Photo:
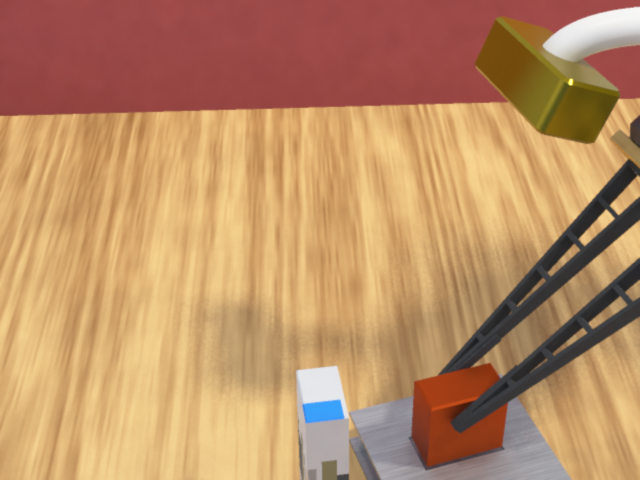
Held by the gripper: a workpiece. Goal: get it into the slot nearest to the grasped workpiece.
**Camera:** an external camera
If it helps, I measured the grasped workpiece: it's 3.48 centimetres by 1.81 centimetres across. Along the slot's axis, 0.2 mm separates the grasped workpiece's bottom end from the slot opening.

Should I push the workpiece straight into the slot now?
Yes. It's lined up and straight, so slide it straight in.
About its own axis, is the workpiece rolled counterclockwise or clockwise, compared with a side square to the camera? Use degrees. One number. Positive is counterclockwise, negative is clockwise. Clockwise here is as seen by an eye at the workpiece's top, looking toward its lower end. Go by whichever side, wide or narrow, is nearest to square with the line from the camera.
28
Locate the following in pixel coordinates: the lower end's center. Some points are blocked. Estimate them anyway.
(456, 442)
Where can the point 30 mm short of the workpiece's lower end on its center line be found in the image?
(460, 393)
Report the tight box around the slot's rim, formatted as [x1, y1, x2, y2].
[408, 417, 504, 470]
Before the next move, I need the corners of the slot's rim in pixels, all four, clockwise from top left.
(408, 437), (484, 417), (504, 449), (425, 470)
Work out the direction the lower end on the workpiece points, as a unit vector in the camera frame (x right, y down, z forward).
[0.01, 0.80, 0.60]
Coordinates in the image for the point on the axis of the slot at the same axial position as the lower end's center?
(456, 443)
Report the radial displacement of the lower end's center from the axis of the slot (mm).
0.1 mm
